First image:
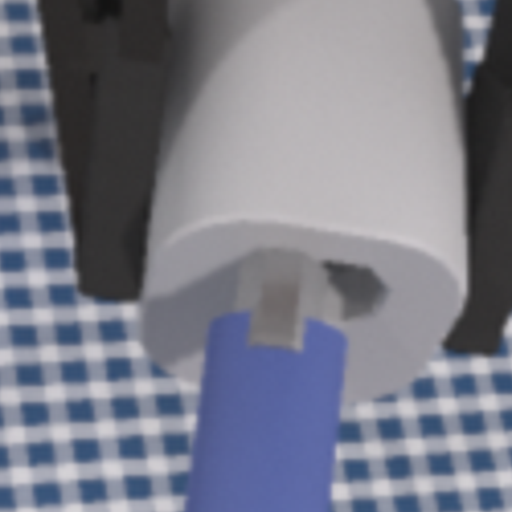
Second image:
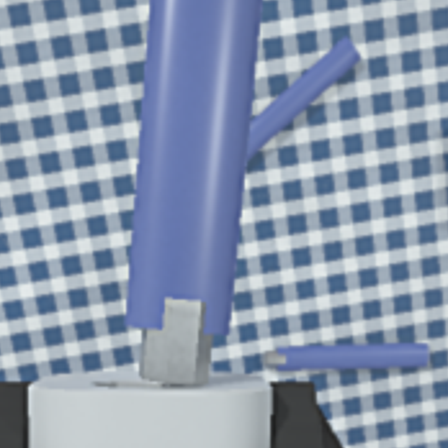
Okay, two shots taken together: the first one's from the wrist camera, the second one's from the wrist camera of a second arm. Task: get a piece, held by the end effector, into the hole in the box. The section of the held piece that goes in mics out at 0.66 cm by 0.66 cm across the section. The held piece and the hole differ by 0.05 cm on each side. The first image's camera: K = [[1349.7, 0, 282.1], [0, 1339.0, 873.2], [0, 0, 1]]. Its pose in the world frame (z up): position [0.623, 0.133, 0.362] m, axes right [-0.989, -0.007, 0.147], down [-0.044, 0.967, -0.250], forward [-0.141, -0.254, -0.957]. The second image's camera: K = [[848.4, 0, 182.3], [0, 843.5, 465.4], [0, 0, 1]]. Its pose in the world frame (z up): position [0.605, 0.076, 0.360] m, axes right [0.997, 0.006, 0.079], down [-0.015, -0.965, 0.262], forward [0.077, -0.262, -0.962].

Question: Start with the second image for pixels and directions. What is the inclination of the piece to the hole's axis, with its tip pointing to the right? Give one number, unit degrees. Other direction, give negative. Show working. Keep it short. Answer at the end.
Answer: Tip at [173, 381]
30 mm back along its center line: [201, 63]
If it were straight, that would be at [172, 61]
The difference has a component of 28.8 px to the right
At about 10.68 px/mm, that's 28.8 / 10.68 = 2.7 mm
Its tail end leans asin(2.7 / 30) = 5° that way, so its tip points to the left
So: -5
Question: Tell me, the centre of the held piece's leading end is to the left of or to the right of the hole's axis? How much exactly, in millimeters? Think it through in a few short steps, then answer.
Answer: Tip at [173, 381], hole at [130, 383]
Gap along the axis ≈ 0.4 mm
Pushed straight in, it lands at [173, 385]
Its miss has a component of 43.1 px to the right
Scale that way ≈ 9.88 px/mm
Offset = 43.1 / 9.88 = 4.4 mm
So: right, 4.4 mm
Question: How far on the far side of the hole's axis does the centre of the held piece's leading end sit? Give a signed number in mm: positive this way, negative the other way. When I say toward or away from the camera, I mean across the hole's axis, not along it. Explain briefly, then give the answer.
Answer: The second image: tip at [173, 381], hole at [130, 383]
The first image: tip at [285, 276], hole at [334, 295]
Let g be the gap along the axis, d the offset away from the second image's camera, and s the offset to the right in the second image
s ≈ 4.4 mm
In the second image it looks 0.2 mm out along the axis: 1.0 g + 0.09 d = 0.2
In the first image it looks -1.3 mm out along the axis: 0.83 g + 0.54 d - 0.12 s = -1.3
Solving: g = 0.4 mm, d = -2.0 mm
So: -2.0
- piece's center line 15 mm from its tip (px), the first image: [263, 455]
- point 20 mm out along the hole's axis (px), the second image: [127, 180]
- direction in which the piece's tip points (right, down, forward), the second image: [-0.09, 0.98, 0.18]
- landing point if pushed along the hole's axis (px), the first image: [285, 271]
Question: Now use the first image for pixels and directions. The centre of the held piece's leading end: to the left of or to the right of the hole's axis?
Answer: left
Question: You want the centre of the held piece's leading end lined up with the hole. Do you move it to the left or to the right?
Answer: right
